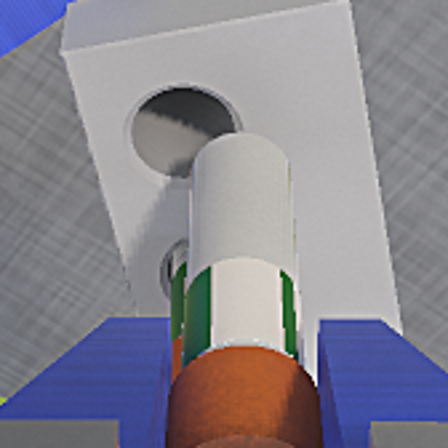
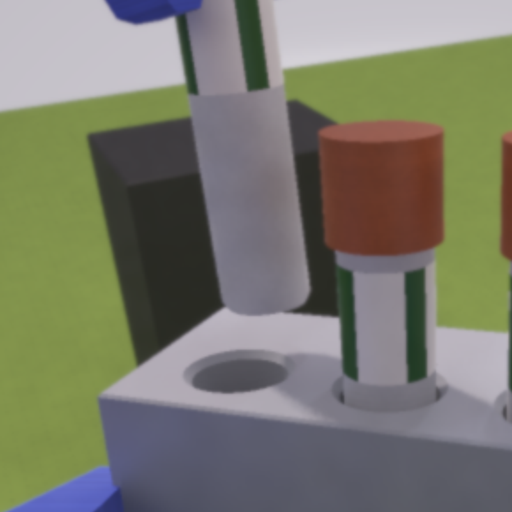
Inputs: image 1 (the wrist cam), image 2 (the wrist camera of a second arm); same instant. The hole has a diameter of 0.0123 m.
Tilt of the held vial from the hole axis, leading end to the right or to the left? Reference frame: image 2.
Right
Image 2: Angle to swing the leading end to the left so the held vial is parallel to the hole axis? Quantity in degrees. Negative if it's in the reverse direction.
3.1
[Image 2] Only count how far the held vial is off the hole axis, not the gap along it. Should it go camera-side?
Yes.
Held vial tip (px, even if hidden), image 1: (240, 172)
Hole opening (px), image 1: (183, 138)
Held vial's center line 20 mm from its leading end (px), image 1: (242, 269)
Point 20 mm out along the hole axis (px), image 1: (183, 235)
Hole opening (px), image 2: (239, 370)
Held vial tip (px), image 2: (267, 302)
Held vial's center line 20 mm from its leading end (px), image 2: (244, 145)
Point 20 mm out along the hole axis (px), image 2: (223, 215)
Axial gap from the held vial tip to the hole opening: 7 mm
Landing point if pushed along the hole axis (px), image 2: (272, 353)
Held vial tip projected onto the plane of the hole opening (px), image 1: (238, 140)
